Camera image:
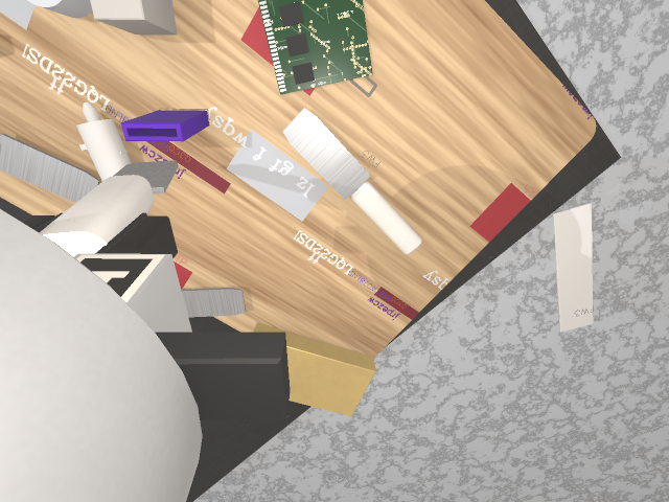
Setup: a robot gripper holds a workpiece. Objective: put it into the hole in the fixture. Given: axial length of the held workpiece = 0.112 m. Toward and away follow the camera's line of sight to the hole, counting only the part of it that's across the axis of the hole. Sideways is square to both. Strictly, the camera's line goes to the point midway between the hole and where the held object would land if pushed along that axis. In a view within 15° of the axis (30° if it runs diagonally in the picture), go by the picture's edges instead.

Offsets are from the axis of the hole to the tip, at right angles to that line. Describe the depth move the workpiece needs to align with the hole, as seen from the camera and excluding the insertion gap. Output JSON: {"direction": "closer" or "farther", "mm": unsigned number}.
{"direction": "closer", "mm": 6.5}
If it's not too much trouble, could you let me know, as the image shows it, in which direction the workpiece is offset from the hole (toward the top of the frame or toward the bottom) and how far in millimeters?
Toward the bottom of the frame, 12.1 mm
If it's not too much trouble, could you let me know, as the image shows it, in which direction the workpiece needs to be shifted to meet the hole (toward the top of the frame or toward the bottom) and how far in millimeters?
Toward the top of the frame, 12.1 mm
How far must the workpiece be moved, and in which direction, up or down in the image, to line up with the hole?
12.1 mm up
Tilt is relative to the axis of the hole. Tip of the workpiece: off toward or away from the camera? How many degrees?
Away, 16°
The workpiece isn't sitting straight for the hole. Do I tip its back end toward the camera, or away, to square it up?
Away
